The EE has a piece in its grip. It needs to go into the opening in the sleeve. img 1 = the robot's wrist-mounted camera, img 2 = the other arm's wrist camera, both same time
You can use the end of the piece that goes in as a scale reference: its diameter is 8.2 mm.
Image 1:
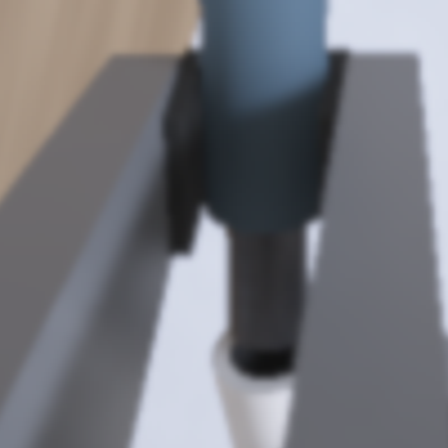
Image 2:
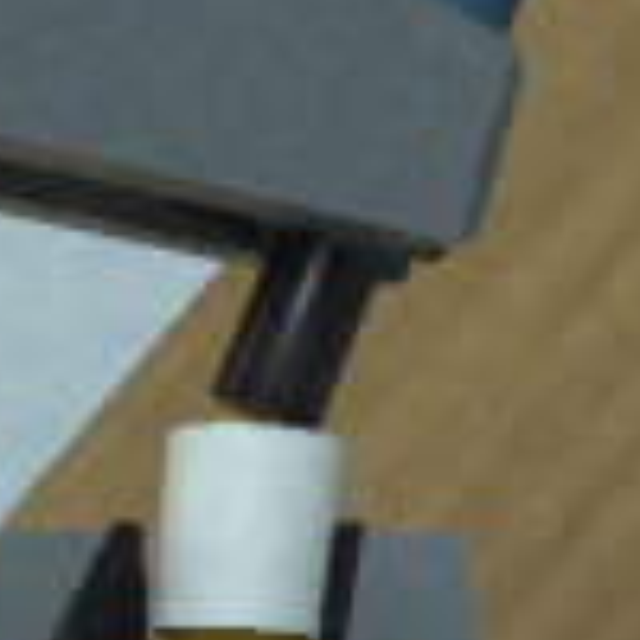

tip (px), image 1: [268, 331]
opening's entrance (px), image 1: [274, 348]
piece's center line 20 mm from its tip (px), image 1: [265, 141]
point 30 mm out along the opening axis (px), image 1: [217, 101]
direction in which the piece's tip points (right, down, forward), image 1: [-0.01, 0.97, 0.23]
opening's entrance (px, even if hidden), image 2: [259, 442]
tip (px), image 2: [262, 415]
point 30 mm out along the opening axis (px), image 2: [290, 41]
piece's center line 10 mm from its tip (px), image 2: [314, 287]
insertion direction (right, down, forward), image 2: [-0.06, 0.97, -0.23]
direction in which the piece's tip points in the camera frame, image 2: [-0.36, 0.91, -0.19]
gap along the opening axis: 2.0 mm
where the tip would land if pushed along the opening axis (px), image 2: [260, 443]
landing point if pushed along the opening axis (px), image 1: [271, 347]
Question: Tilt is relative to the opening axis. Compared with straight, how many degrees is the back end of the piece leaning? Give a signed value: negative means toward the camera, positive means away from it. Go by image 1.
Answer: +14°
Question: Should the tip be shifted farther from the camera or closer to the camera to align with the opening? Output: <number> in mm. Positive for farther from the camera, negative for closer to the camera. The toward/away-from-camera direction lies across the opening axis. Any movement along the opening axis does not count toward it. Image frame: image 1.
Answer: -0.3
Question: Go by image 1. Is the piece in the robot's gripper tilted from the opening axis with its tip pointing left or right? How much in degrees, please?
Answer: 11° left
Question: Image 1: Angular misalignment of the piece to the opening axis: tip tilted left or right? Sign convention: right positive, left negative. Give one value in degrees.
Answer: -11
